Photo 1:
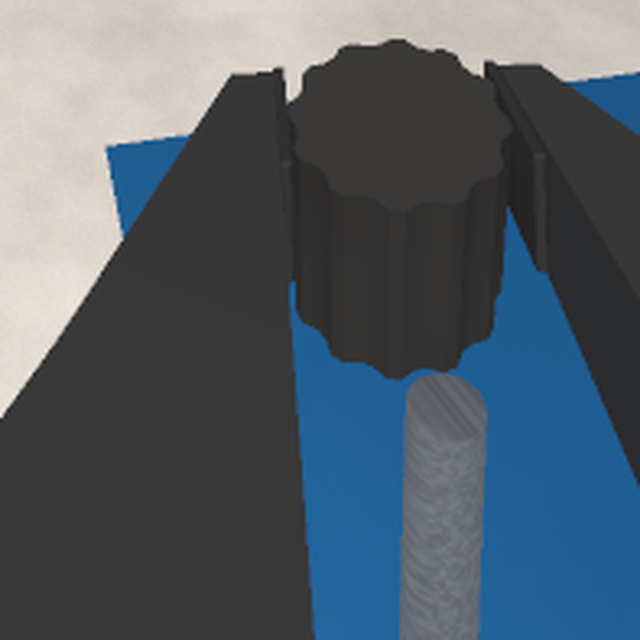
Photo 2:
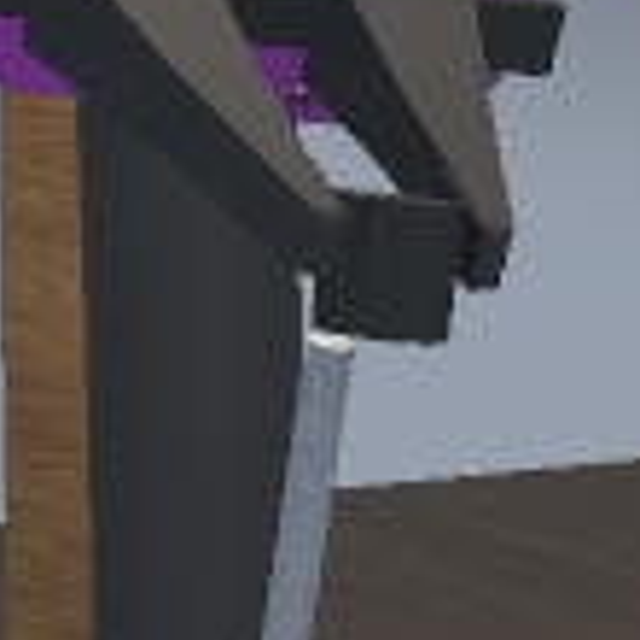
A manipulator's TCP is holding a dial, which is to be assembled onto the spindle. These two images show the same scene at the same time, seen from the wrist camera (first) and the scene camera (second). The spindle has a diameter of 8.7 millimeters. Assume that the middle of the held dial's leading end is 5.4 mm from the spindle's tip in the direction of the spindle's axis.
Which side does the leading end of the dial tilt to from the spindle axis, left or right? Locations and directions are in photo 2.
right
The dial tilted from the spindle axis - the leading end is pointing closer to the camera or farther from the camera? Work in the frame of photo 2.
closer
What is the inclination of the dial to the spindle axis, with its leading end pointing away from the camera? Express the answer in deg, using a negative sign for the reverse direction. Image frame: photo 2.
-11
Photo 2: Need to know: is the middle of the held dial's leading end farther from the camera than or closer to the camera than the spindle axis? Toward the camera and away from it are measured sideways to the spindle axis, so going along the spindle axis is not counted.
closer
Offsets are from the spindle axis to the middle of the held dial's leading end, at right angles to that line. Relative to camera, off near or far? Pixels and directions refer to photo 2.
Near
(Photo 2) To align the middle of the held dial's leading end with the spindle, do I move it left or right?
left
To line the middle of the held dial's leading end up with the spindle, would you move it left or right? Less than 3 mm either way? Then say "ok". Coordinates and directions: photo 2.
left
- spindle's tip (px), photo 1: [446, 406]
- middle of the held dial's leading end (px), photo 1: [394, 276]
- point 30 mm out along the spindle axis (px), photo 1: [454, 152]
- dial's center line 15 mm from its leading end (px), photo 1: [396, 178]
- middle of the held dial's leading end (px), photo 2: [379, 334]
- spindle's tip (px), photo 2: [331, 341]
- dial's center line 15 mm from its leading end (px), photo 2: [389, 248]
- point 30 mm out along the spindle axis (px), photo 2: [356, 175]
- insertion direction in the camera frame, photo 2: [-0.14, 0.90, 0.42]
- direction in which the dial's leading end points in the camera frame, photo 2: [-0.11, 0.96, 0.25]
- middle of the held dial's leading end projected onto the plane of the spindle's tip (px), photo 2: [375, 364]
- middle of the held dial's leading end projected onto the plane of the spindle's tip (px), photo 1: [392, 317]
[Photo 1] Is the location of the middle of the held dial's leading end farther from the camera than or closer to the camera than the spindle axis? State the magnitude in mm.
12 mm farther
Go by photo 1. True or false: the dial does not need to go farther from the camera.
True
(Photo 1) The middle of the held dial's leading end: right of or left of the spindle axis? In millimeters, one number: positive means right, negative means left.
-6
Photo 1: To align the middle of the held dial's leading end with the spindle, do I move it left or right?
right
